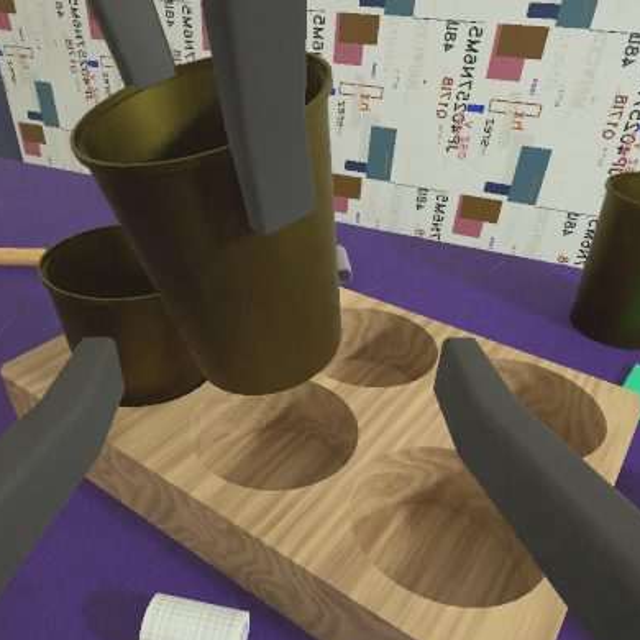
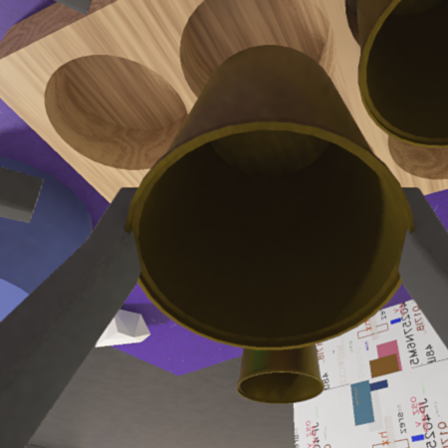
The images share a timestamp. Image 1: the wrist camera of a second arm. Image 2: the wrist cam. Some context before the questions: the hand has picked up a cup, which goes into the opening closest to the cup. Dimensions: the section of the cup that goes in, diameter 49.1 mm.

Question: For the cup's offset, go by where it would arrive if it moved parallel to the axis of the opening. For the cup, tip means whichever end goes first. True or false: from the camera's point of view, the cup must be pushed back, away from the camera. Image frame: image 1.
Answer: False

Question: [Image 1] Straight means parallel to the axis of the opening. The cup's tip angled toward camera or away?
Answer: away

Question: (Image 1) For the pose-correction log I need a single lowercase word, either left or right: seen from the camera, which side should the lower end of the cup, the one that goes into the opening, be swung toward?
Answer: left

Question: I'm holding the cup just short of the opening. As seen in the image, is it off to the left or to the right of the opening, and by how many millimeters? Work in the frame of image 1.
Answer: To the left, 2 mm
